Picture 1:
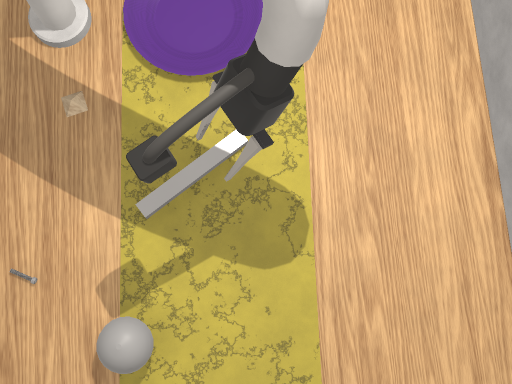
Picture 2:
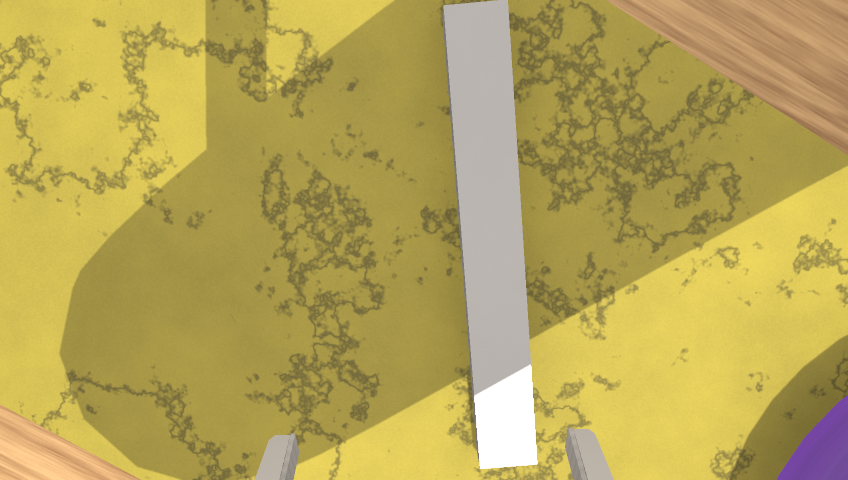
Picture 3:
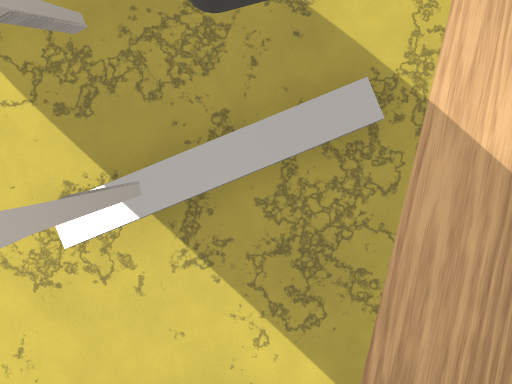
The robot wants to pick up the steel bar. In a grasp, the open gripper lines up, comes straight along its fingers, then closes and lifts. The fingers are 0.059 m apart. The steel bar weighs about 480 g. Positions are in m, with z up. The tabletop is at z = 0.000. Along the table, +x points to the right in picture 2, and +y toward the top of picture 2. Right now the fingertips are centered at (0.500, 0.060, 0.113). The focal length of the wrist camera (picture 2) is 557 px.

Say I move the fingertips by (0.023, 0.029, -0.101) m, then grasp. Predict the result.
It's held firmly, and lifts cleanly.
